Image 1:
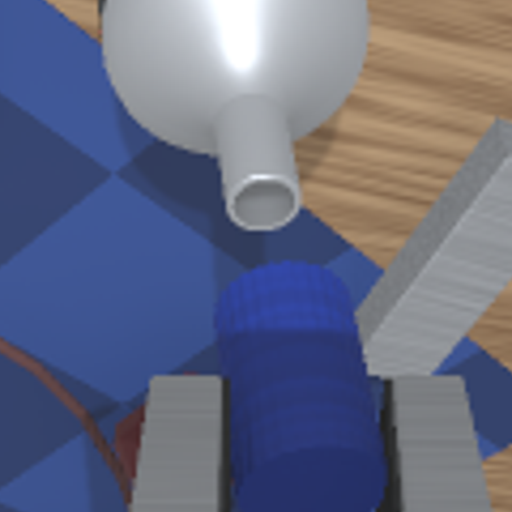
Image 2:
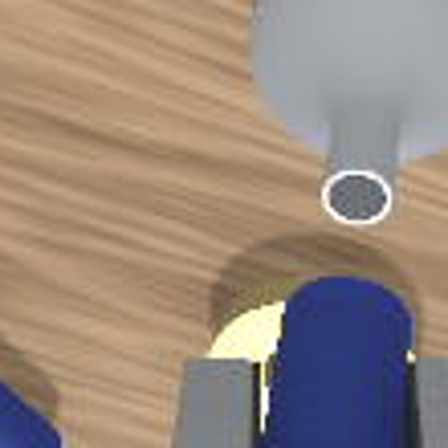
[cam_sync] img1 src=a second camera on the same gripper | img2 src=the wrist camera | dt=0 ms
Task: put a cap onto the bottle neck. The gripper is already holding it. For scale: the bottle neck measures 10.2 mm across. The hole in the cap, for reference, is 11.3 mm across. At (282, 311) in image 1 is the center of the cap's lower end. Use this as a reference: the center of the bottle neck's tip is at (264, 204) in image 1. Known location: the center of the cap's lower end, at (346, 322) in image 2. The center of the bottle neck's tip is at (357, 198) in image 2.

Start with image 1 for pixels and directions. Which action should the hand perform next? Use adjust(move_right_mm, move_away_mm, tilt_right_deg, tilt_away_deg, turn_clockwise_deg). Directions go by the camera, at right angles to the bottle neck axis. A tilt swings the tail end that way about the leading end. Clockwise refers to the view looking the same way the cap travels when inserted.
adjust(0.0, 2.8, 0, 1, 0)
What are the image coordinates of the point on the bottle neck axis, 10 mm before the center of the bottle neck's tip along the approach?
(273, 258)
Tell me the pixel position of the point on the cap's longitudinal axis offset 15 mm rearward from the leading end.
(298, 407)
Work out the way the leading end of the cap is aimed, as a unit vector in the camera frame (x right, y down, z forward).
[-0.11, -0.80, 0.58]
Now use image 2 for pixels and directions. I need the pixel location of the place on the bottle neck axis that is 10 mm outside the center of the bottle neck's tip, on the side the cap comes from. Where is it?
(351, 246)
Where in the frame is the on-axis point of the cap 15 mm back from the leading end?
(336, 411)
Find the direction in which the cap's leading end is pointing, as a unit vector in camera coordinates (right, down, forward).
[0.11, -0.79, 0.61]
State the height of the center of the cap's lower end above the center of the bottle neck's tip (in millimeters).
21.8
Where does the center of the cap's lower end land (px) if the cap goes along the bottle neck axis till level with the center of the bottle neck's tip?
(358, 213)
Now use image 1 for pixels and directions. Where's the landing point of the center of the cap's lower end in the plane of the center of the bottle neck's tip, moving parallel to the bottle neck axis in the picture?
(261, 188)
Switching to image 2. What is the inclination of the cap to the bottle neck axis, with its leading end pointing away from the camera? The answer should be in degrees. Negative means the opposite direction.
-1
